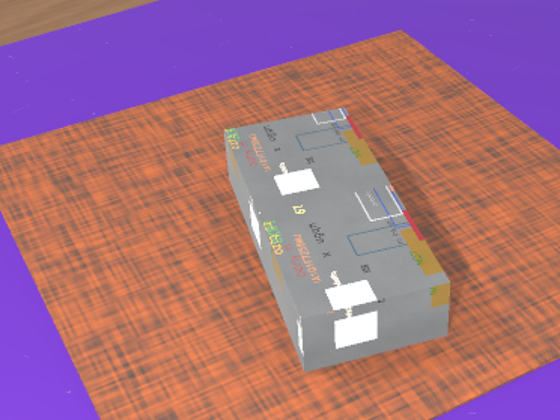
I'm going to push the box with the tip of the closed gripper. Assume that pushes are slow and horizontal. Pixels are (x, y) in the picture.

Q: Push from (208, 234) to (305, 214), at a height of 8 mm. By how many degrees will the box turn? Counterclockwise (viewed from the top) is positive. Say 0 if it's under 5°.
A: -23

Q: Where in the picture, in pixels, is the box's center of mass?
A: (326, 224)

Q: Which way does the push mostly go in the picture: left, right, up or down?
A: right
